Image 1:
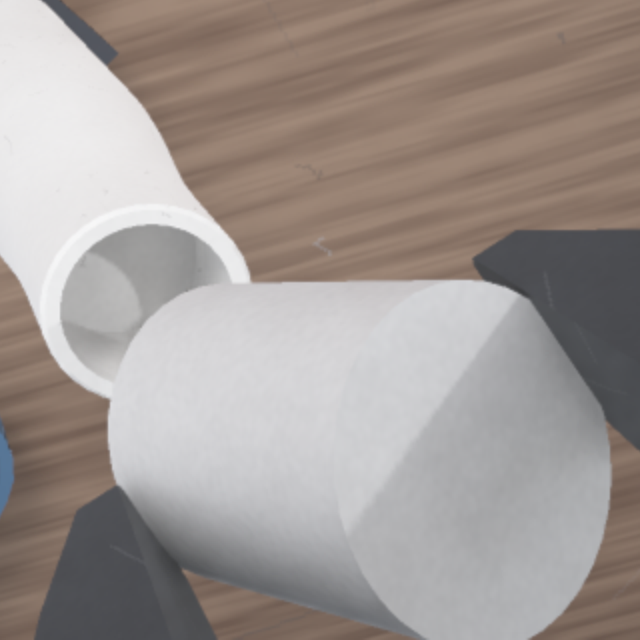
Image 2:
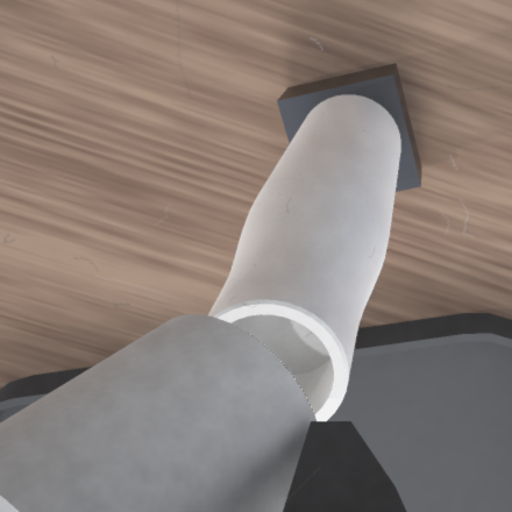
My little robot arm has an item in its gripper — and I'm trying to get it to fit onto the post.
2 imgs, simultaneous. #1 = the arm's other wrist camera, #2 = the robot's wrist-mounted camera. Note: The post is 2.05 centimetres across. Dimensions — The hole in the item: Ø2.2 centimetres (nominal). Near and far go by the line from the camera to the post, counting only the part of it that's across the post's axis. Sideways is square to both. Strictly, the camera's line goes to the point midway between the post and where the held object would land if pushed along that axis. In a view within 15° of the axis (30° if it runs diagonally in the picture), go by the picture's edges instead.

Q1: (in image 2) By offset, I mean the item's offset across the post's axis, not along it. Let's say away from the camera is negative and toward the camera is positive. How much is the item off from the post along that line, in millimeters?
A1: +4.7 mm

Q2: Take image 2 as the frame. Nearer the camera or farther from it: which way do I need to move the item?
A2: Farther from it.

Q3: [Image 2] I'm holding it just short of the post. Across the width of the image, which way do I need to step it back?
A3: To the right.

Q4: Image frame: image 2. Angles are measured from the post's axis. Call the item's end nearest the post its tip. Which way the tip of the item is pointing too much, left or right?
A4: It points too much to the right.

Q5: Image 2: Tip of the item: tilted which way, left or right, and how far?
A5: 26° to the right

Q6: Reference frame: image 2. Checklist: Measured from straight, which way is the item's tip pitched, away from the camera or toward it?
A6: The tip is pitched 16° toward the camera.

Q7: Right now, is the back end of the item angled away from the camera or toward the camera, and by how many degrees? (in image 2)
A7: Away from the camera, 16 degrees
